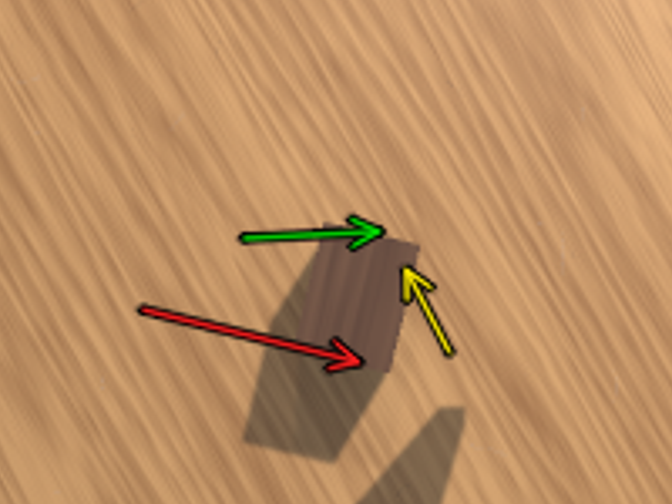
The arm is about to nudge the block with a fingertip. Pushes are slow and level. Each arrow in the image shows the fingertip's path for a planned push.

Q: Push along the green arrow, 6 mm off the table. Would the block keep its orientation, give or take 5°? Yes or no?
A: No
